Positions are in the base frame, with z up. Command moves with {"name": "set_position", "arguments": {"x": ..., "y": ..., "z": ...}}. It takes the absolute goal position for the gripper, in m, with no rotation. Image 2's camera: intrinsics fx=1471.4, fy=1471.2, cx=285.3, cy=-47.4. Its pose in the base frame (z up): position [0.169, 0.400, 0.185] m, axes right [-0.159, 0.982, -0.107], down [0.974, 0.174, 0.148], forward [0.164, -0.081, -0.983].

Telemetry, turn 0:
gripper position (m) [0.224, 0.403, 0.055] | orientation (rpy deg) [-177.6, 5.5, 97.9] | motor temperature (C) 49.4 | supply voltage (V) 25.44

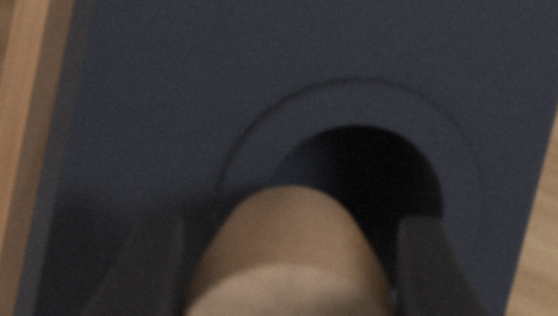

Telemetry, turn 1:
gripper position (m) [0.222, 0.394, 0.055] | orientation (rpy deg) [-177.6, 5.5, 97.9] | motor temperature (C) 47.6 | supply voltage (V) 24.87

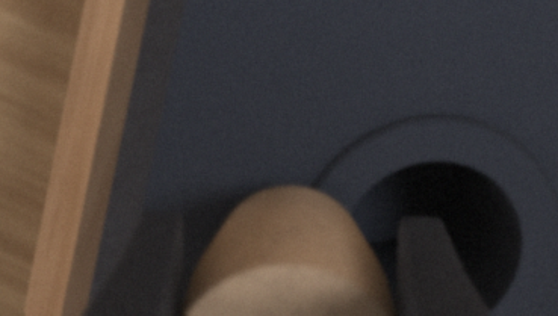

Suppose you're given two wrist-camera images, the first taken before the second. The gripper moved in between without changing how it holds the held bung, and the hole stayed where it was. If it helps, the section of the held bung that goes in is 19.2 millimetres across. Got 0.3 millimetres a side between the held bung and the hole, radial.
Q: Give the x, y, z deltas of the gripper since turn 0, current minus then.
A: [-0.002, -0.009, 0.000]

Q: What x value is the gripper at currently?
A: 0.222

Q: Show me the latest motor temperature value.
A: 47.6 C

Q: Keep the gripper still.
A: {"name": "set_position", "arguments": {"x": 0.222, "y": 0.394, "z": 0.055}}

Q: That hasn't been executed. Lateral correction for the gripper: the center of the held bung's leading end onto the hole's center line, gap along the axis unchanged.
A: {"name": "set_position", "arguments": {"x": 0.221, "y": 0.409, "z": 0.051}}
